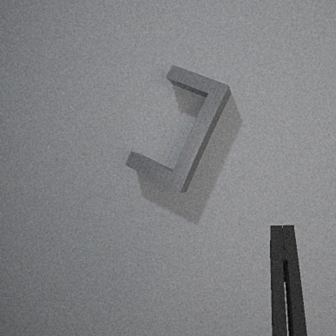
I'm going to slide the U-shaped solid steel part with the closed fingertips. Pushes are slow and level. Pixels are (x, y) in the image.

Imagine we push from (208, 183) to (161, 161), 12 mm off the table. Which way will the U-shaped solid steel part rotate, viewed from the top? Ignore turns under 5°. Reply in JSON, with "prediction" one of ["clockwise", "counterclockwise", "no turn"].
{"prediction": "clockwise"}
